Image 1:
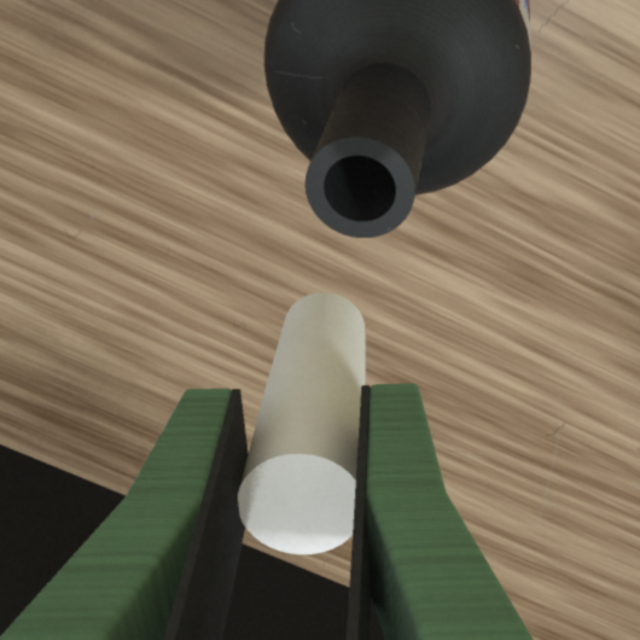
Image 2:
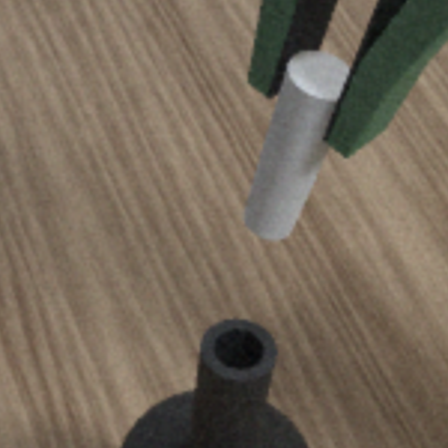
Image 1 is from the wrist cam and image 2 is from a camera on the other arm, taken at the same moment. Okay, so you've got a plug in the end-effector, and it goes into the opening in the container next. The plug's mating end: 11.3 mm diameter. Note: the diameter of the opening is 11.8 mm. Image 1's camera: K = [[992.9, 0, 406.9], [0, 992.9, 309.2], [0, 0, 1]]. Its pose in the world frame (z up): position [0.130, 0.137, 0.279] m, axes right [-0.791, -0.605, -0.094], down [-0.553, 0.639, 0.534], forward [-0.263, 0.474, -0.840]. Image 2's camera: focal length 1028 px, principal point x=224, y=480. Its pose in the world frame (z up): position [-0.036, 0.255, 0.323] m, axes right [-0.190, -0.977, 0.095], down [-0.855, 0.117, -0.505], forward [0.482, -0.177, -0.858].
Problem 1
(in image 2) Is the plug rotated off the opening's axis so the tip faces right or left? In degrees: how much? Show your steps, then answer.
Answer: Tip at x=268, y=220
30 mm back along its center line: x=313, y=97
If it were straight, that would be at x=291, y=94
The difference has a component of 23.0 px right
At about 5.83 px/mm, that's 23.0 / 5.83 = 3.9 mm
Its back end leans asin(3.9 / 30) = 7° that way, so its tip points left
=> 7° left
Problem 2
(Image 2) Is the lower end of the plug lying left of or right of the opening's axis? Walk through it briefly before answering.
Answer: Tip at x=268, y=220, opening at x=238, y=349
Gap along the axis ≈ 41.6 mm
Pushed straight in, it lands at x=244, y=350
Its miss has a component of 5.7 px right
Scale that way ≈ 4.33 px/mm
Offset = 5.7 / 4.33 = 1.3 mm
=> right
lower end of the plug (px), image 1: x=324, y=328
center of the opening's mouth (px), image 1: x=359, y=189
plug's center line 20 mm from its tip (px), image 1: x=312, y=417
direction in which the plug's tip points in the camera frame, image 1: [-0.01, -0.46, 0.89]
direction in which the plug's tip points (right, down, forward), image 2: [-0.23, 0.49, 0.84]
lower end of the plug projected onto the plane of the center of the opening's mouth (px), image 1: x=367, y=186
